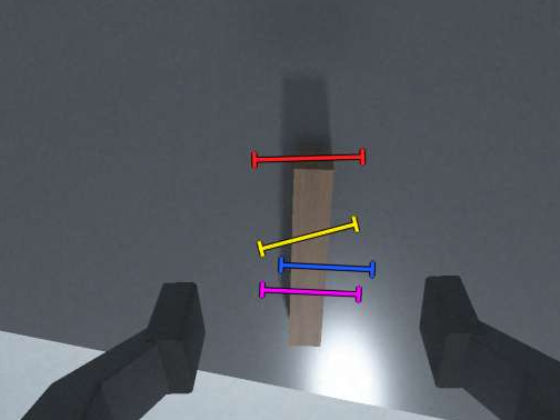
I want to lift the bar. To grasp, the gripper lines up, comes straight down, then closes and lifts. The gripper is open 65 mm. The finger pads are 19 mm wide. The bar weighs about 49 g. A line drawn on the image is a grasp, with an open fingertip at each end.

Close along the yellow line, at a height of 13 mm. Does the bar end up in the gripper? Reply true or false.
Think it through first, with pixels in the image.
Open fingertips: [260, 248] and [355, 224]
Way in: clear.
The fingers overlap it by 11 mm from their tips.
Width at the pads: 30 mm
Once gripped, the pads press on it head-on.
Weight: about 49 g
Center of mass: [308, 256], 18 mm horizontally from the middle of where it's gripped
The pads can hold that.
Answer: true
